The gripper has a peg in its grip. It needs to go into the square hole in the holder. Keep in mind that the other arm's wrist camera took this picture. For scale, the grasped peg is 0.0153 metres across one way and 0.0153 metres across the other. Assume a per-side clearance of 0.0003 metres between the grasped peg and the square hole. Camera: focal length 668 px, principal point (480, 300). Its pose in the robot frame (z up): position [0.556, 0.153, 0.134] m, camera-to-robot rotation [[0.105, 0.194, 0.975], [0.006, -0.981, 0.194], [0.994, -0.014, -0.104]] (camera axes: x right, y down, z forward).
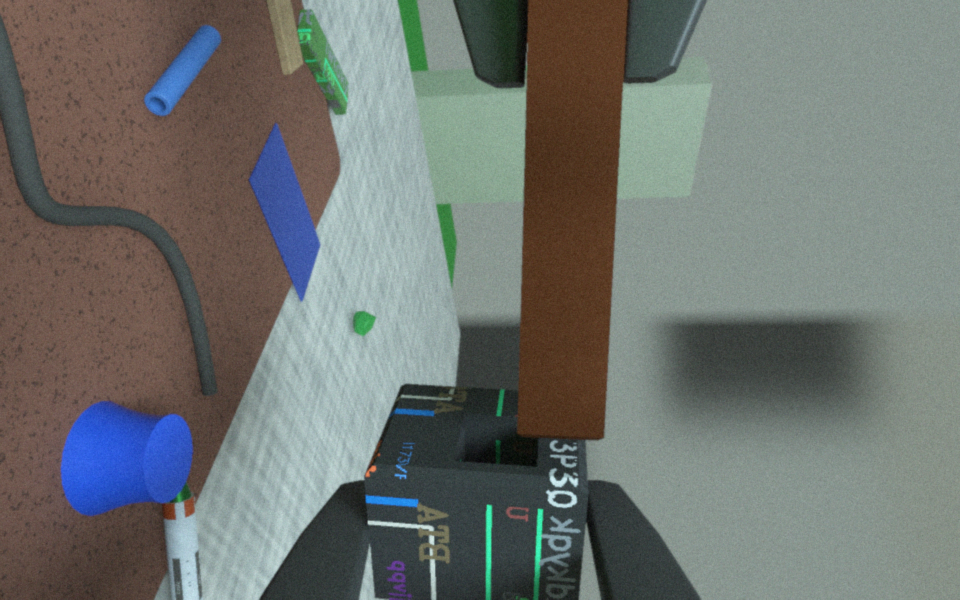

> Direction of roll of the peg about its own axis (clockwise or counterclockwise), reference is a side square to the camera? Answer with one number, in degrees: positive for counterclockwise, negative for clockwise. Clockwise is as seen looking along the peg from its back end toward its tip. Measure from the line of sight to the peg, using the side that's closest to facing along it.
2
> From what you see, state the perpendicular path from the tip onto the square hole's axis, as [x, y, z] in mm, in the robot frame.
[2.8, 2.8, -11.6]
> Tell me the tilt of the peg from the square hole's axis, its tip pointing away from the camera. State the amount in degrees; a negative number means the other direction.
-13
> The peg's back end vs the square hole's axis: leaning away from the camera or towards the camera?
away
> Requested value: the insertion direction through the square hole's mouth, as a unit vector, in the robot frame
[0.58, -0.81, -0.06]
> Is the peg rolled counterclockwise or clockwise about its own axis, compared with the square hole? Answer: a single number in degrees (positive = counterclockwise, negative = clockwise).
1
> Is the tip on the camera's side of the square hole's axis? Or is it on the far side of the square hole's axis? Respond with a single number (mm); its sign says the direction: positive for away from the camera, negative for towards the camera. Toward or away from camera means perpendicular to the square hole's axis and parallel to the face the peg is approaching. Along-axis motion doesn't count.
-3.9
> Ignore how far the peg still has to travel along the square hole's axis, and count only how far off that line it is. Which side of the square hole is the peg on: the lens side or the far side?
the lens side
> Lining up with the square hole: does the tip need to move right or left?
left
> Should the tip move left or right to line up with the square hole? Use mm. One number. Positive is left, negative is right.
11.6
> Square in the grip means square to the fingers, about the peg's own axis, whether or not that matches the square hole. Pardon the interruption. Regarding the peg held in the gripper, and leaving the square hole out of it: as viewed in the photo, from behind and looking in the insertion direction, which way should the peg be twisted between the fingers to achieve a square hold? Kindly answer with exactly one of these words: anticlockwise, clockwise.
clockwise
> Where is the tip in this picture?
(559, 424)
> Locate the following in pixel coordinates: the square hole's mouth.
(498, 438)
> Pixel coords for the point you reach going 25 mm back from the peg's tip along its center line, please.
(564, 294)
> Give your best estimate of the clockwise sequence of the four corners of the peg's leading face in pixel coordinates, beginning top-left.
(525, 410), (592, 413), (597, 440), (523, 436)
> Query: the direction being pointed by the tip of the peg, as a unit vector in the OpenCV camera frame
[-0.01, 0.98, 0.20]
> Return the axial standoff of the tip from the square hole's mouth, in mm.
6.9
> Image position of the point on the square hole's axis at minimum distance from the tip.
(499, 409)
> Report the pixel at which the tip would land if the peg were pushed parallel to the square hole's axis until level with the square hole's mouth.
(557, 454)
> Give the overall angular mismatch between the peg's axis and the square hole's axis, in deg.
13
